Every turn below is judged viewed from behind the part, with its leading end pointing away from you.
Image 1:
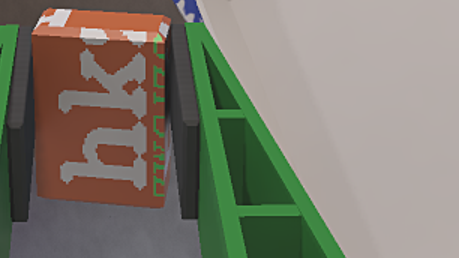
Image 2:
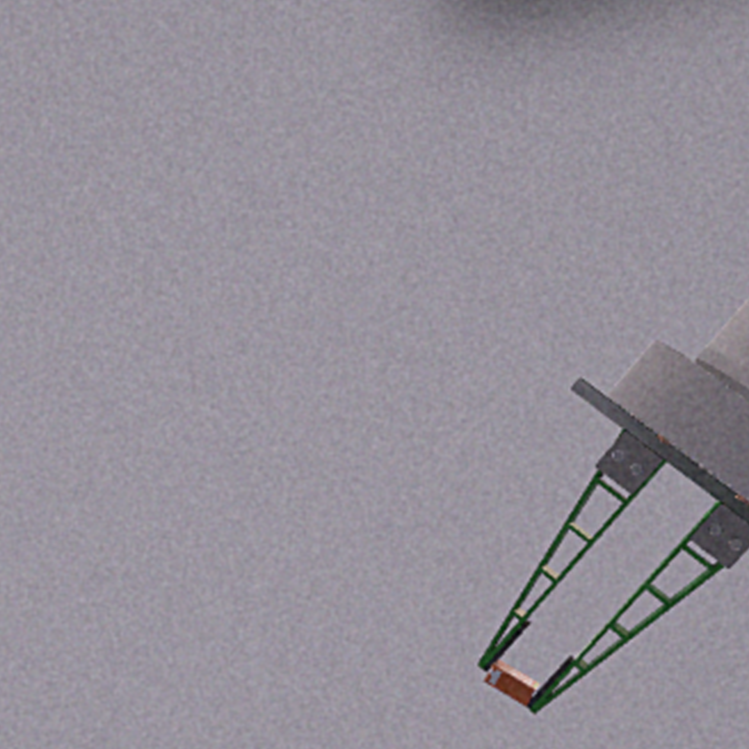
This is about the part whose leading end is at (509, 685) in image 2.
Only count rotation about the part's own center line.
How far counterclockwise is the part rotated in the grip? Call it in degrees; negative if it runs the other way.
-10
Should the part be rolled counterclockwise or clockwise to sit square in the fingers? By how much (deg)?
counterclockwise, 10 degrees
